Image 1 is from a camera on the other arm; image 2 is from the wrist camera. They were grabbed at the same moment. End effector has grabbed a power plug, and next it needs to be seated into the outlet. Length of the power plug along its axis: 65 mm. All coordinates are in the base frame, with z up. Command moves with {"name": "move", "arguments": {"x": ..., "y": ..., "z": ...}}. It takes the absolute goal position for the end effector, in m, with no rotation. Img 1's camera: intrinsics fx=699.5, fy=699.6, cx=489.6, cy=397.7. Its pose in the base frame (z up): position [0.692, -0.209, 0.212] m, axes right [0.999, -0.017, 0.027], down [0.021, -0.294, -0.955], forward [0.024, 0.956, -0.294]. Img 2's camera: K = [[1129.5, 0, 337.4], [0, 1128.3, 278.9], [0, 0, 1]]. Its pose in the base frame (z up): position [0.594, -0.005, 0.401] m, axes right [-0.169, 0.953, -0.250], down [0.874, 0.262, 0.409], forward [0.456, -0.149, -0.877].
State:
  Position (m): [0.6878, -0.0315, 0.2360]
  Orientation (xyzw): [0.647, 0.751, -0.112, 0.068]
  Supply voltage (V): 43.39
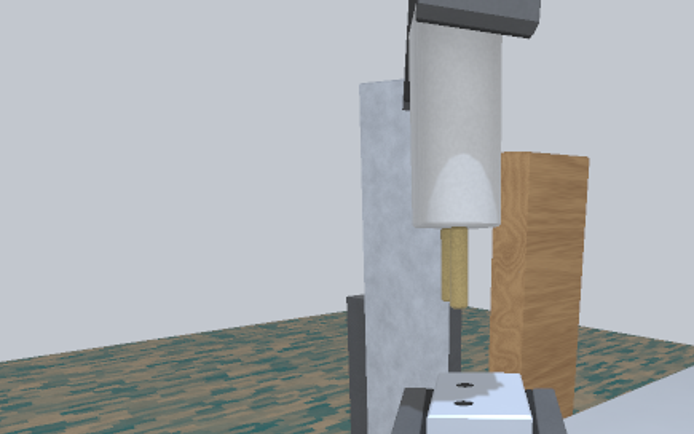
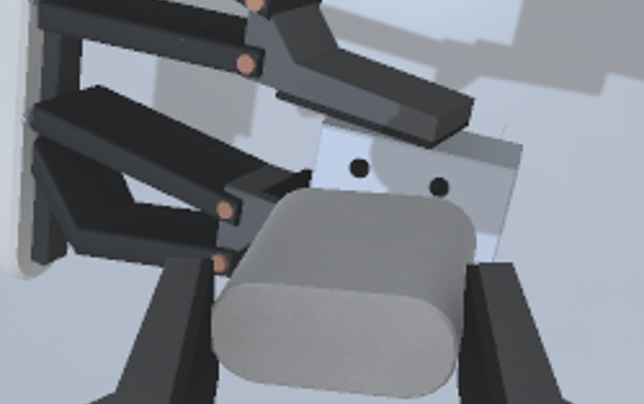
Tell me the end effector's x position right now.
0.6878 m
